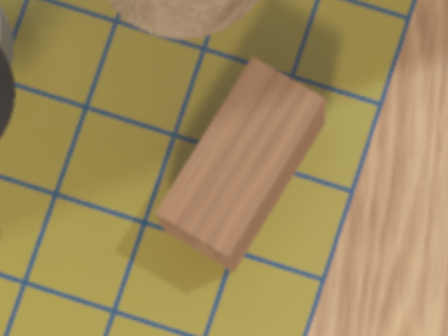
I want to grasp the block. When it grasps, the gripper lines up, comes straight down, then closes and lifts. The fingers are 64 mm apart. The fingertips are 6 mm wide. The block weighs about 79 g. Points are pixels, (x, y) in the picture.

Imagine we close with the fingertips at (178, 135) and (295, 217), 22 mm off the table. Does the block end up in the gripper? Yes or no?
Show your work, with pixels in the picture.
Way in: clear.
The fingers overlap it by 23 mm from their tips.
Width at the pads: 36 mm
Once gripped, the pads press on it about 5° from head-on.
Weight: about 79 g
Center of mass: (243, 166), 5 mm horizontally from the middle of where it's gripped
The pads can hold that.
Answer: Yes
